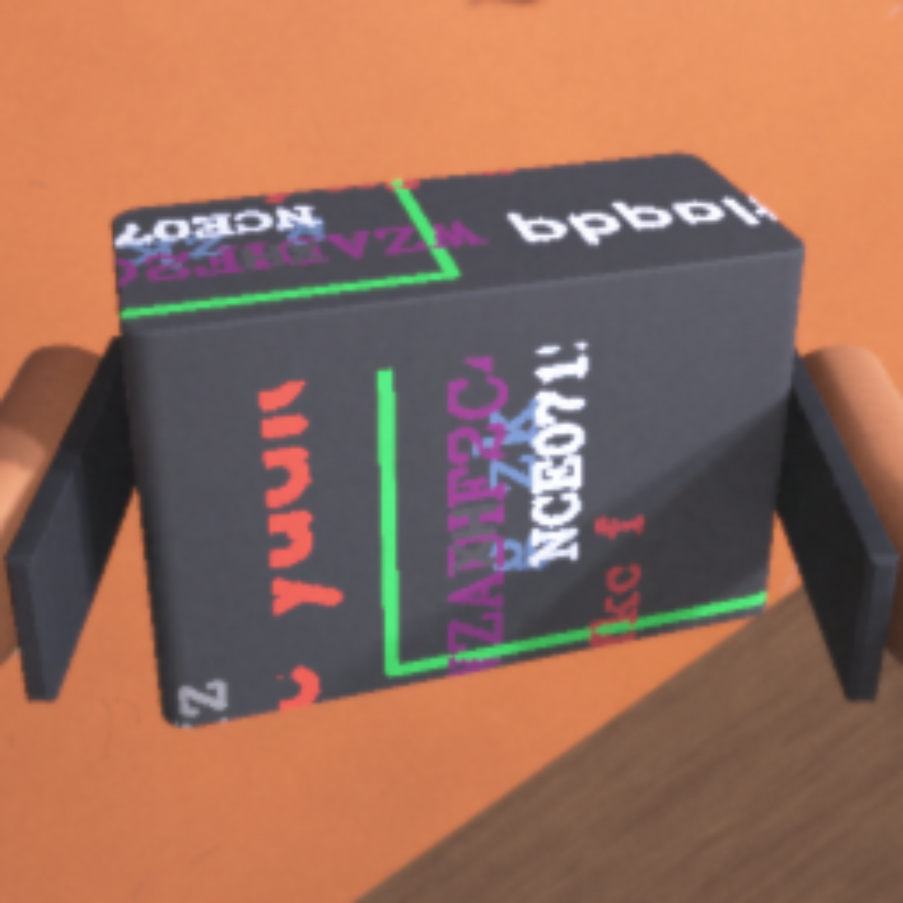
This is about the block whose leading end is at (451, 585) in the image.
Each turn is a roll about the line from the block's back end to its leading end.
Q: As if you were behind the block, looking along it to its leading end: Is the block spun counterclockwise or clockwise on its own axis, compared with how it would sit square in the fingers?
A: counterclockwise
